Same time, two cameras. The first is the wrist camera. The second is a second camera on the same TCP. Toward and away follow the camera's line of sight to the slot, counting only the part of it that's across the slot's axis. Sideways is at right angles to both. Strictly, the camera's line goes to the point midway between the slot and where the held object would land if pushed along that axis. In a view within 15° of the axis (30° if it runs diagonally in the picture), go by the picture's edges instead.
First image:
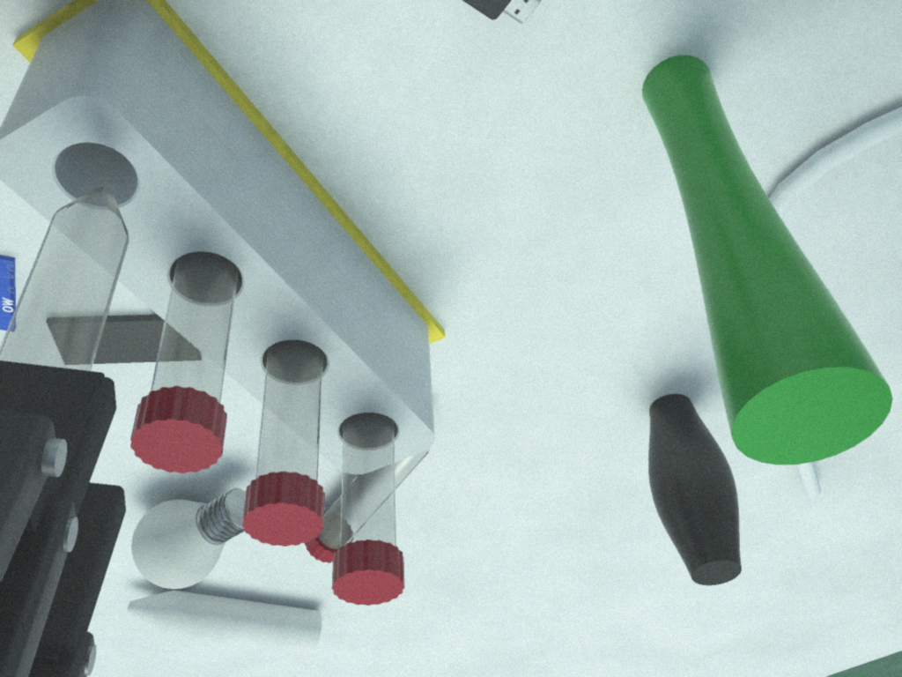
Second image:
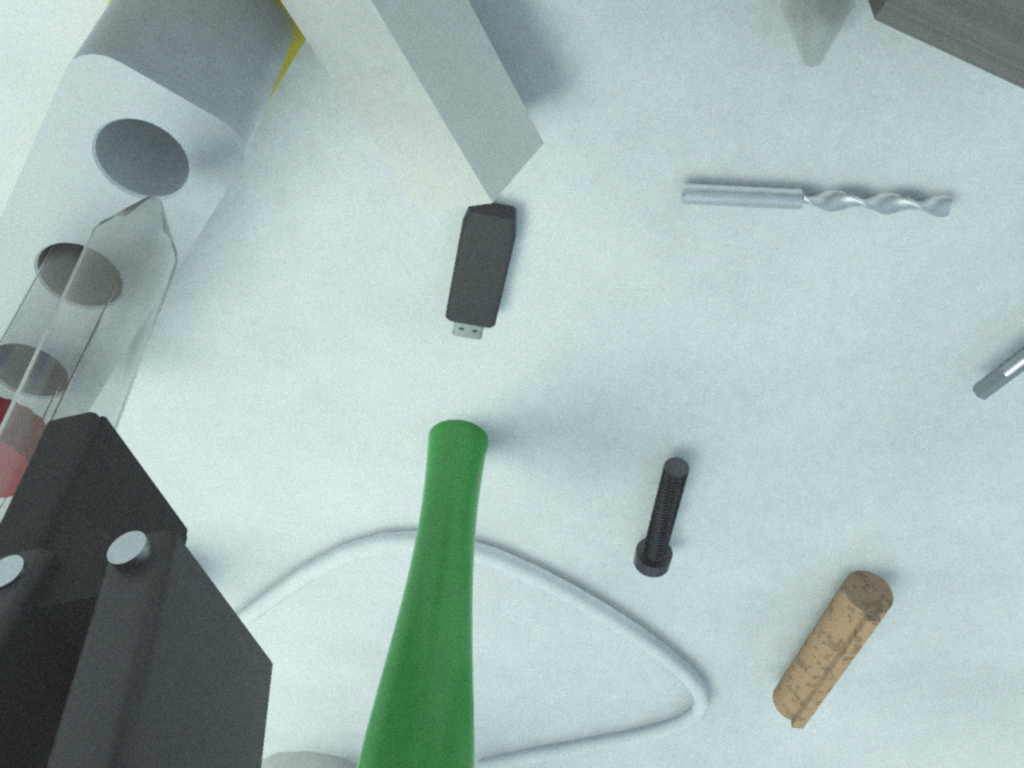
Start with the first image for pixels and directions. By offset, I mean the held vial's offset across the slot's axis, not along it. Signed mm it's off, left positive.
-2.5 mm
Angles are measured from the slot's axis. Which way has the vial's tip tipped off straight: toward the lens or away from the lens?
Away from the lens, by 3°.
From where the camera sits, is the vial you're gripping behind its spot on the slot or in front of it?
In front
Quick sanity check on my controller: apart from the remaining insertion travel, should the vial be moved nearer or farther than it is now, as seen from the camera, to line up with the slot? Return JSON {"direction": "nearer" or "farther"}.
{"direction": "farther"}
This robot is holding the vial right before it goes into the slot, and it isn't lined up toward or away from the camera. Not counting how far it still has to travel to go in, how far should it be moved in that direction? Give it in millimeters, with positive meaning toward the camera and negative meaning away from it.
-4.6 mm
